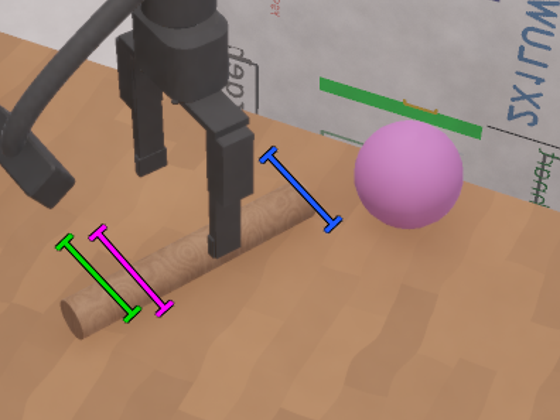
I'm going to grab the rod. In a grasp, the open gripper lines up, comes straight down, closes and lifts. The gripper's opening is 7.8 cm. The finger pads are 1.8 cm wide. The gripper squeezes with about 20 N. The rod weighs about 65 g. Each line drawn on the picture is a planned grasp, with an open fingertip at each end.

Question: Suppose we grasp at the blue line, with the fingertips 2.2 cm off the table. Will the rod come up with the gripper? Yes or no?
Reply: No
